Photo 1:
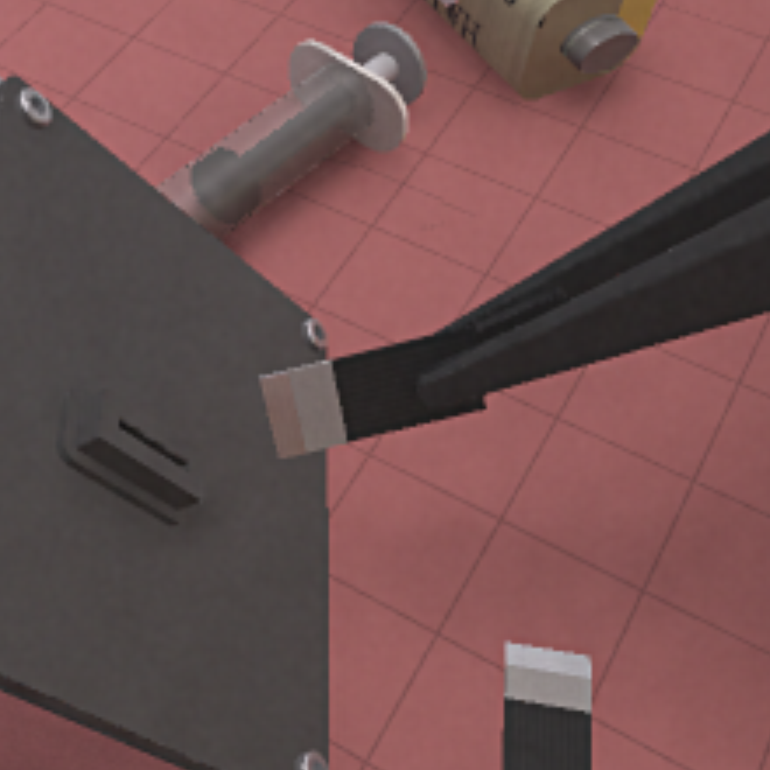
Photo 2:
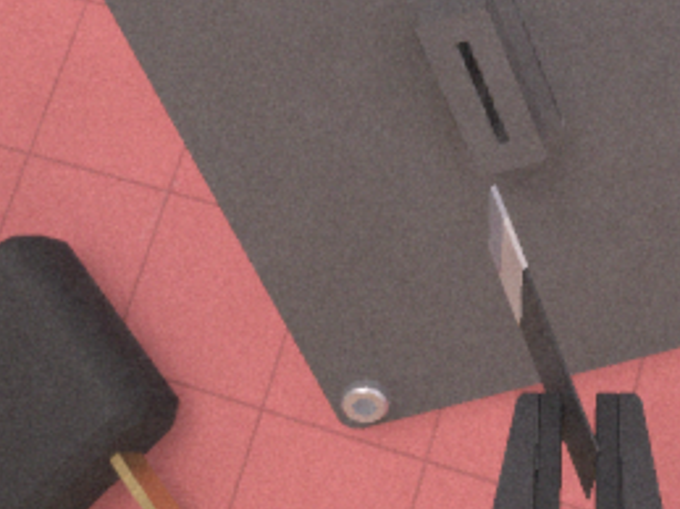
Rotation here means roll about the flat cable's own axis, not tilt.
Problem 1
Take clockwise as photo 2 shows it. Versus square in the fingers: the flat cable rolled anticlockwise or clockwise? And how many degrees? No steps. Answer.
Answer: Clockwise, 4°

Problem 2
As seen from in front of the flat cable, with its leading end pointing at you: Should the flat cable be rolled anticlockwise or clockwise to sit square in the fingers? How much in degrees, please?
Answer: Clockwise, 4°

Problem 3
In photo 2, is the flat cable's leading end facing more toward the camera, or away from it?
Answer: Away
